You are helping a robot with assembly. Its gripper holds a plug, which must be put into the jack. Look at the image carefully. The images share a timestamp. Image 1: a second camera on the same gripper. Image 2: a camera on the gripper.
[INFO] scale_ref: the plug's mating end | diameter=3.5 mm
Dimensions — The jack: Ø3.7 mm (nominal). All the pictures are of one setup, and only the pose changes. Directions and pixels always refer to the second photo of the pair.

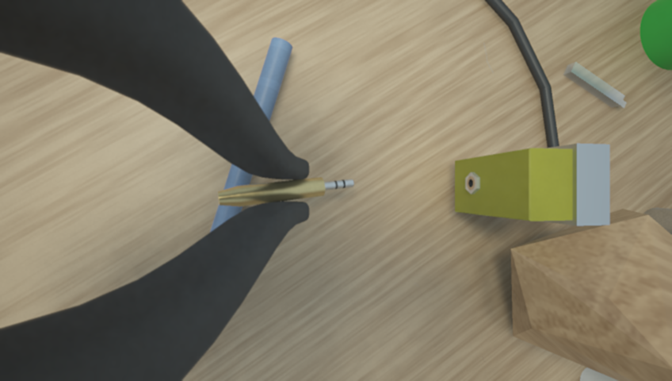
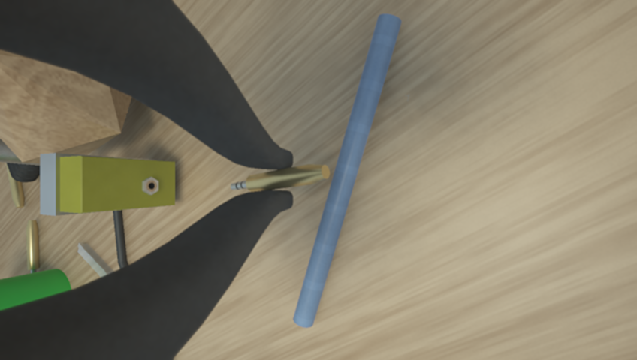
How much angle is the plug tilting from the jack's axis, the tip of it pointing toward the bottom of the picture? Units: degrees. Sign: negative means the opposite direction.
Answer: 6
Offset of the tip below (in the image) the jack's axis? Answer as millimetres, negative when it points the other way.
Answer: 0
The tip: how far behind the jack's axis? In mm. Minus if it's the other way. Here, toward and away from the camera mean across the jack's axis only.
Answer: 3
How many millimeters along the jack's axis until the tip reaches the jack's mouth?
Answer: 53 mm

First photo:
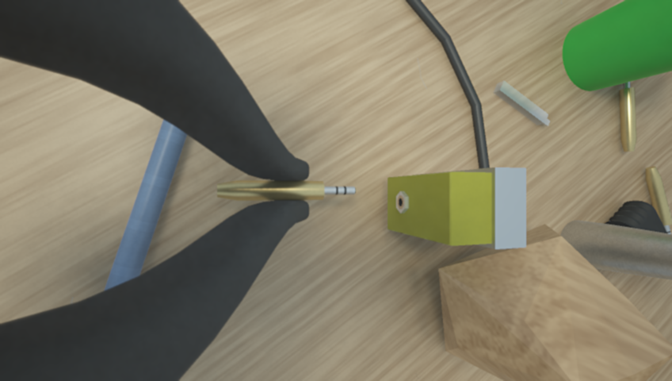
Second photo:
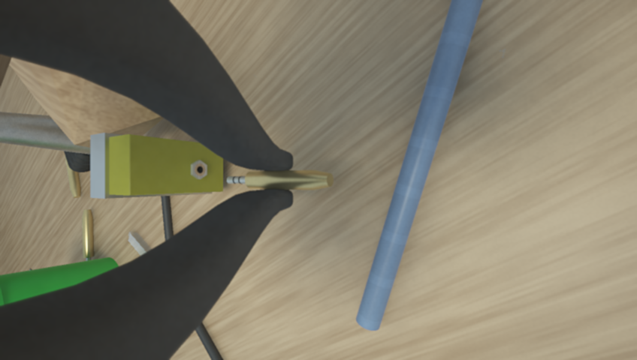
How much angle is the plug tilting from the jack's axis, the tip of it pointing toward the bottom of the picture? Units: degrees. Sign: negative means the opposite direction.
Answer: 0
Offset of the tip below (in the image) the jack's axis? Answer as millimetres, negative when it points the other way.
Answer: 5
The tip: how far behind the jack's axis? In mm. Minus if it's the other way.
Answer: 0
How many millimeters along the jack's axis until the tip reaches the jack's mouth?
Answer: 21 mm

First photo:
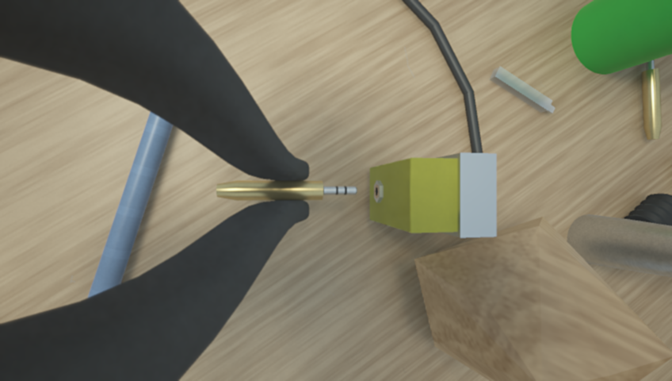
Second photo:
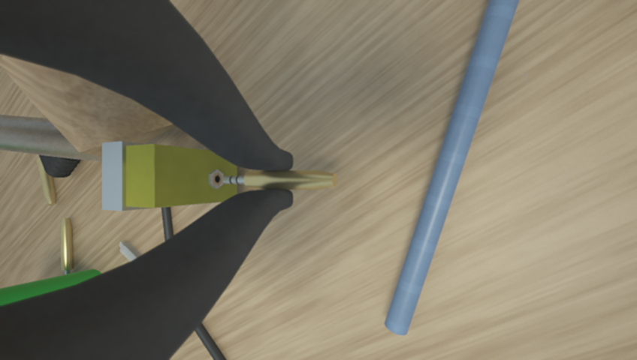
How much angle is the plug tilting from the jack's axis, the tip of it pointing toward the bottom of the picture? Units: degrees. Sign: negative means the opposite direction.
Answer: 0
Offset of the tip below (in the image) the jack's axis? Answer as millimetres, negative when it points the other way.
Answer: 0
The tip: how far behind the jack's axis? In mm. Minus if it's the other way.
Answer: -7
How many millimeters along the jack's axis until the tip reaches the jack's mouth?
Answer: 11 mm
